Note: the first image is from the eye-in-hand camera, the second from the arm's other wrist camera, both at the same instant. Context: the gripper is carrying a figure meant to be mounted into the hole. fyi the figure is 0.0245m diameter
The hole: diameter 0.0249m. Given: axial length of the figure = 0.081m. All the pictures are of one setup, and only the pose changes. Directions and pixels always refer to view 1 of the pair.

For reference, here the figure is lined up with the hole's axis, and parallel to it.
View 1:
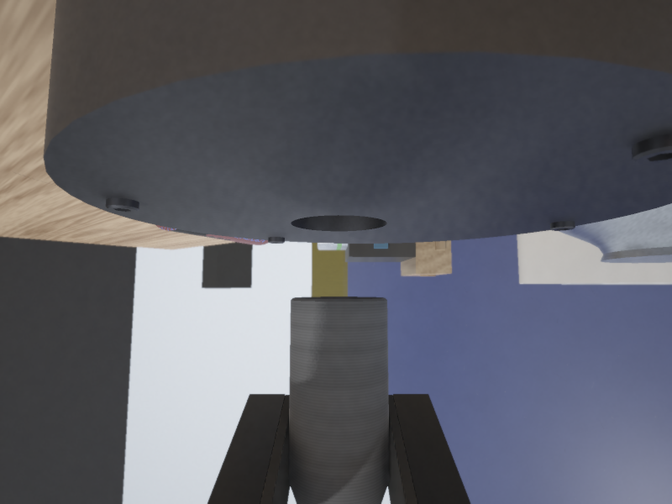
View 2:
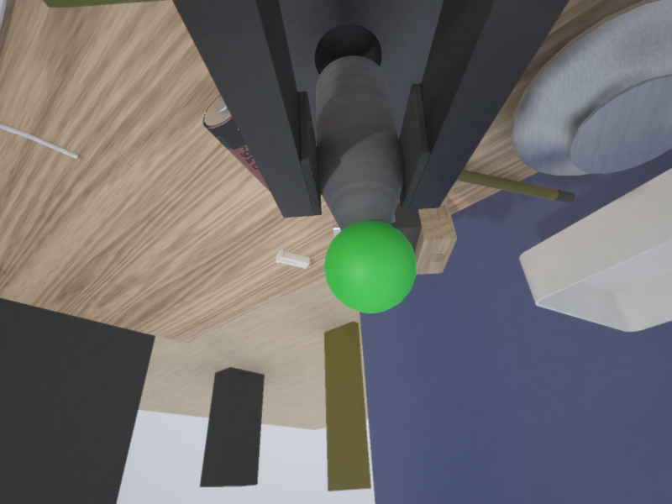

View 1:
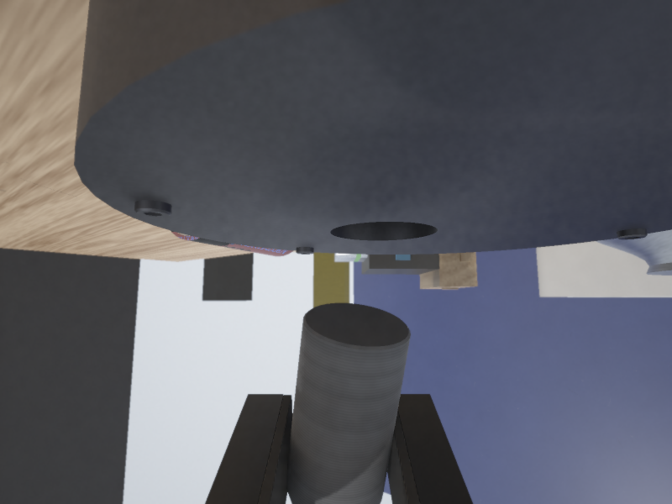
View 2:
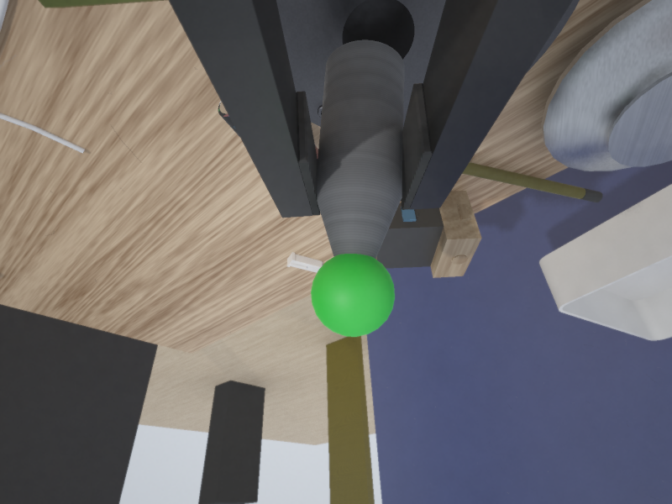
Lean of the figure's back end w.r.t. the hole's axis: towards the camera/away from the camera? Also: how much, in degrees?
away, 19°

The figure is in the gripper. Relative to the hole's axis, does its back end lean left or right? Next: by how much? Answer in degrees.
left, 8°
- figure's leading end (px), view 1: (356, 321)
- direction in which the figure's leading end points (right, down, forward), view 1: [0.12, -0.97, -0.21]

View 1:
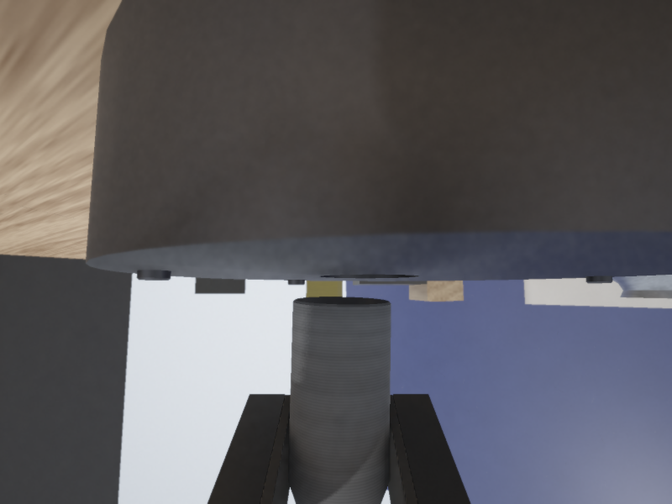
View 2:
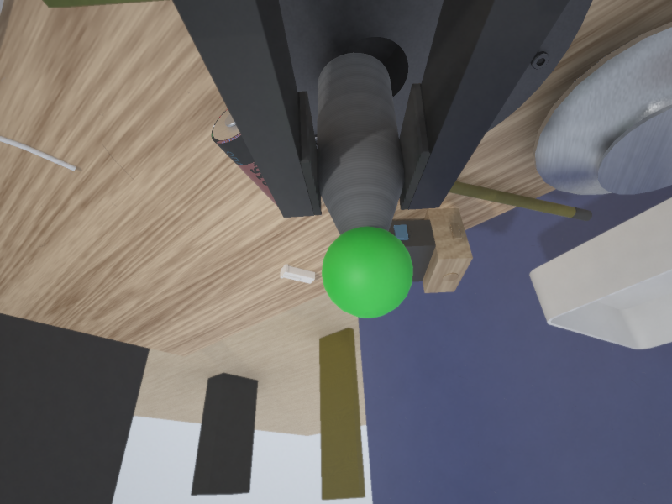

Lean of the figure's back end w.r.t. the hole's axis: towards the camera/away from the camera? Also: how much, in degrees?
away, 3°

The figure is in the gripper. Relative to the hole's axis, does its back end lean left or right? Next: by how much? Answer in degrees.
left, 1°
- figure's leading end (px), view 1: (342, 300)
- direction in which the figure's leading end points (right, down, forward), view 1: [0.02, -1.00, 0.06]

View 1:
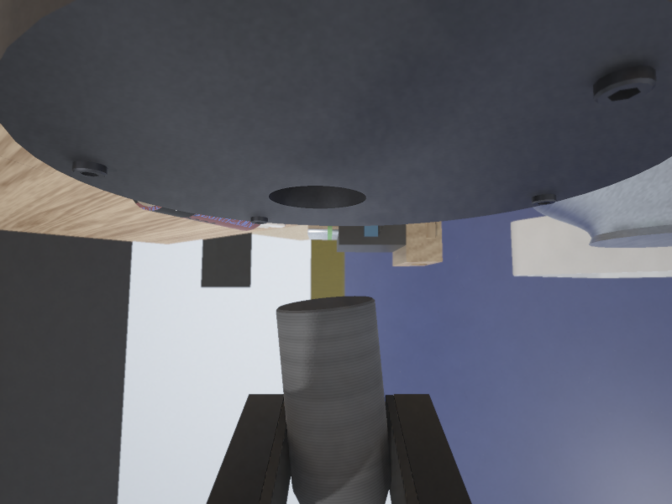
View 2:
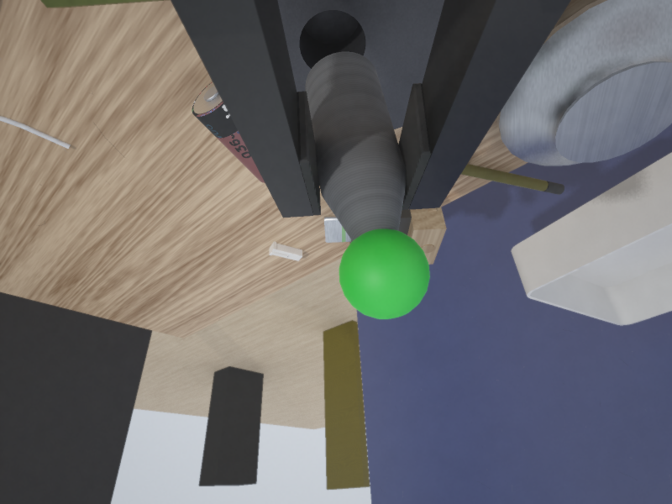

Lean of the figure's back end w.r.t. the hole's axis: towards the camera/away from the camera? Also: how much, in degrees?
away, 4°

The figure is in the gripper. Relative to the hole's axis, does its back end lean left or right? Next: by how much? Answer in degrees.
right, 6°
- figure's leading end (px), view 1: (325, 302)
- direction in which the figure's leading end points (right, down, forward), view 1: [-0.10, -1.00, 0.02]

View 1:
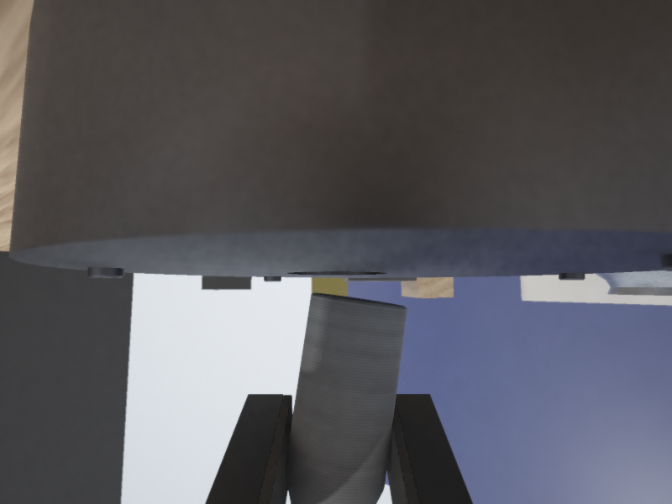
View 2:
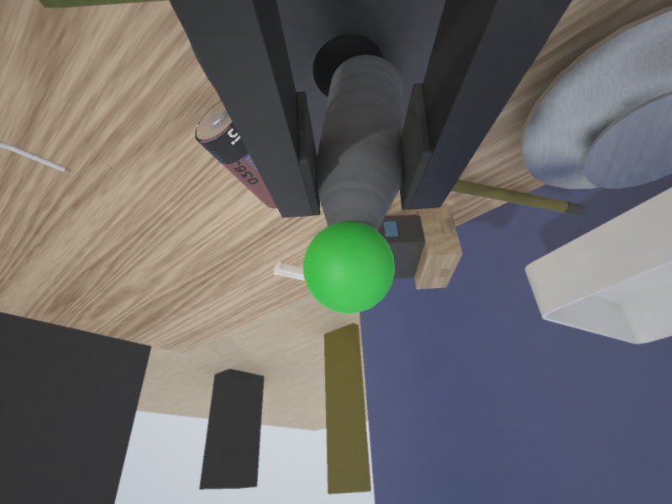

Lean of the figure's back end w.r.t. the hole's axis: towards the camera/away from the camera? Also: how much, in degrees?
0°

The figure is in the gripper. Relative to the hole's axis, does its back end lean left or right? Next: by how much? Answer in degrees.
left, 8°
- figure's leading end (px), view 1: (358, 299)
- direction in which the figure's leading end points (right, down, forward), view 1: [0.14, -0.98, 0.10]
